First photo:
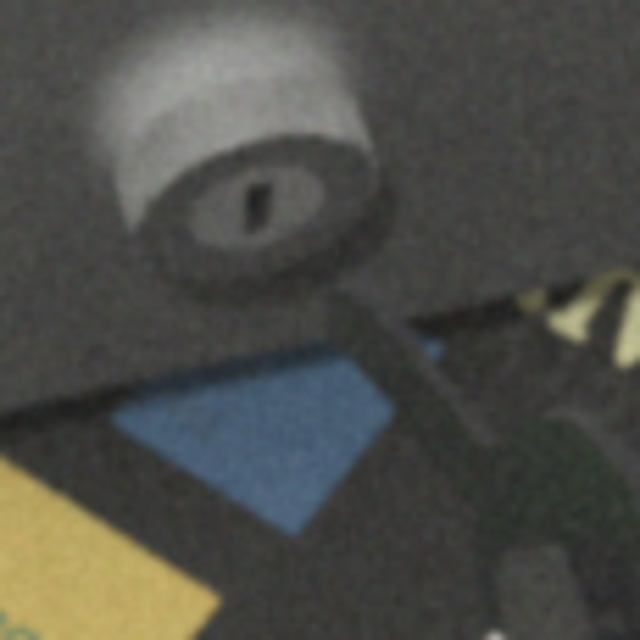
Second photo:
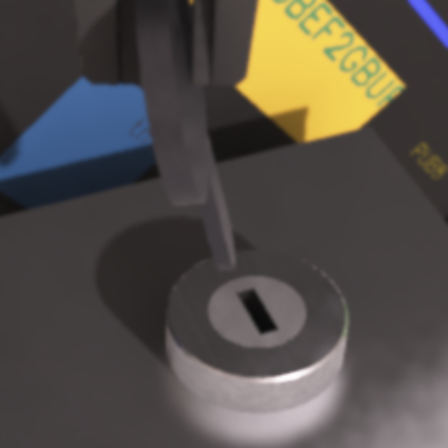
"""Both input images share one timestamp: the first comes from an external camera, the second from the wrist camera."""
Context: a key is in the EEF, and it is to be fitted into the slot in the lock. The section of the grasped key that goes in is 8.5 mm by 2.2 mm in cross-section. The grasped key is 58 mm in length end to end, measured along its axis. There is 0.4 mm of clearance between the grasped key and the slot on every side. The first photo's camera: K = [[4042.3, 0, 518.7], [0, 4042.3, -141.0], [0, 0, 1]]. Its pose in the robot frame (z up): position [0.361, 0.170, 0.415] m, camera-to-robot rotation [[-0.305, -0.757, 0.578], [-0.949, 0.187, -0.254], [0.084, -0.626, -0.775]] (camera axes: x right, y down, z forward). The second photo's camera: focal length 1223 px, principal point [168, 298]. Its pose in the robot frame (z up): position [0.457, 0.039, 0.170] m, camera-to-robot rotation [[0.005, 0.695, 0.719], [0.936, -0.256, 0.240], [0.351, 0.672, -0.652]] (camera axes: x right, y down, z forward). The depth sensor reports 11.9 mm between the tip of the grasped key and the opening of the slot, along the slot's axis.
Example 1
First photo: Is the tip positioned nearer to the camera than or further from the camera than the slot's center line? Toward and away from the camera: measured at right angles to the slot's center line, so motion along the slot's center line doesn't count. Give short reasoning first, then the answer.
The first photo: tip at [335, 288], slot at [257, 207]
The second photo: tip at [227, 262], slot at [257, 311]
Let g be the gap along the axis, d the offset away from the first photo's camera, and s the offset to the right in the first photo
s ≈ 5.1 mm
In the first photo it looks 10.6 mm out along the axis: 0.85 g + 0.53 d = 10.6
In the second photo it looks -4.6 mm across the axis (right is positive): -0.62 d - 0.78 s = -4.6
Solving: g = 11.8 mm, d = 1.0 mm
So: further
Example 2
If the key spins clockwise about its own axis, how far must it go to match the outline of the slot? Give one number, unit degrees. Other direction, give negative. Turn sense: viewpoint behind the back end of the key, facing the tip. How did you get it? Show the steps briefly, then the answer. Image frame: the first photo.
Across its tip, its midline runs from [332, 298] to [339, 279]
Matched to the slot, that would run from [336, 297] to [335, 280]
So it's rolled about 21° clockwise
So: -21
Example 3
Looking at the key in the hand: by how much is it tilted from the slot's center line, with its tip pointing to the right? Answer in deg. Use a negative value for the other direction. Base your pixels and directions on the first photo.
-18
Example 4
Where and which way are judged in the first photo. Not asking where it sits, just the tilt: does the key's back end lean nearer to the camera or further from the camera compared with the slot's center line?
nearer
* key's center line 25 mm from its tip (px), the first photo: [466, 436]
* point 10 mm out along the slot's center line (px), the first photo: [283, 285]
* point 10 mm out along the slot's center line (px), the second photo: [260, 262]
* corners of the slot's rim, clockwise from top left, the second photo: [235, 292], [253, 287], [279, 329], [260, 335]
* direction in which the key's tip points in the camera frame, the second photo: [0.17, 0.44, 0.88]
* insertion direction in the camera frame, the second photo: [0.01, 0.70, 0.72]
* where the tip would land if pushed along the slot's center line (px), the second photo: [224, 320]
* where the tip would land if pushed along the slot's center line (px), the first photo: [304, 197]
